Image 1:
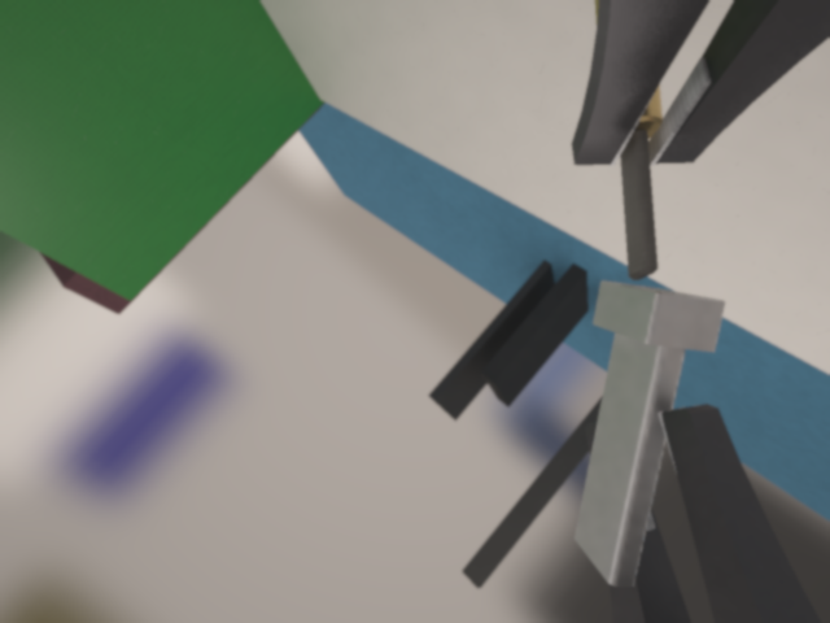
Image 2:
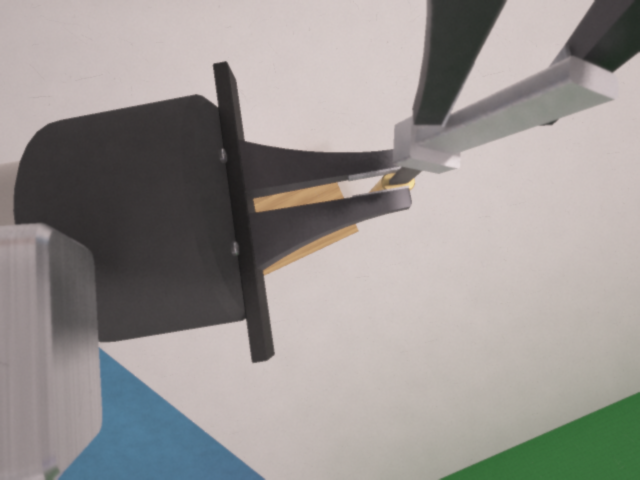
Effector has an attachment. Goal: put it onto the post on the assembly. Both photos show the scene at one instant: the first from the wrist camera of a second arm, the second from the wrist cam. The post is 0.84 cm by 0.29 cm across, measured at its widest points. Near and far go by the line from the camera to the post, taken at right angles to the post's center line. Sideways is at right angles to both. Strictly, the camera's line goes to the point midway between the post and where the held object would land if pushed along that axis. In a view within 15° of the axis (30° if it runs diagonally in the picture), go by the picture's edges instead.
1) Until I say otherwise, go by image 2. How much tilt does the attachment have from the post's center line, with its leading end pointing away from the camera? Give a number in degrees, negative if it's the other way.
-7

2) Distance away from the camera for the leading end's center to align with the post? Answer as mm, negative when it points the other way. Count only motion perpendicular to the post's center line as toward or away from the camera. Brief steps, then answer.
Image 2: leading end at [417, 149], post at [427, 153]
Image 1: leading end at [658, 289], post at [643, 276]
Let g be the gap along the axis, d the offset away from image 2's camera, and s the offset downward in image 2
s ≈ -3.1 mm
In image 2 it looks -1.3 mm out along the axis: 0.53 g + 0.85 d + 0.02 s = -1.3
In image 1 it looks 2.5 mm out along the axis: 0.98 g + 0.18 d + 0.04 s = 2.5
Solving: g = 3.3 mm, d = -3.5 mm
Answer: 3.5

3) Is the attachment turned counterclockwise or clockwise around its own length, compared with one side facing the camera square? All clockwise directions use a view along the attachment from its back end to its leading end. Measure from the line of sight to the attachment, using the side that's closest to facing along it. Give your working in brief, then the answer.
Across its leading end, its midline runs from [416, 169] to [418, 129]
Square to the camera, that would run from [424, 169] to [410, 130]
So it's rolled about 28° clockwise
Answer: clockwise

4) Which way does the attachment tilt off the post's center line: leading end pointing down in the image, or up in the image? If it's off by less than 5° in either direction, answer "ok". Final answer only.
up

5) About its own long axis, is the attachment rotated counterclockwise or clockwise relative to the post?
clockwise

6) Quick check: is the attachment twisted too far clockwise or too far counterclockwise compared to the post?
clockwise
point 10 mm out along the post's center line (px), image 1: [647, 331]
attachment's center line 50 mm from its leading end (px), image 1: [603, 555]
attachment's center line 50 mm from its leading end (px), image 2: [589, 80]
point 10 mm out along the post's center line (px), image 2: [442, 140]
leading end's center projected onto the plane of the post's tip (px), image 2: [413, 154]
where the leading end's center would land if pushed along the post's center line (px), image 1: [657, 271]
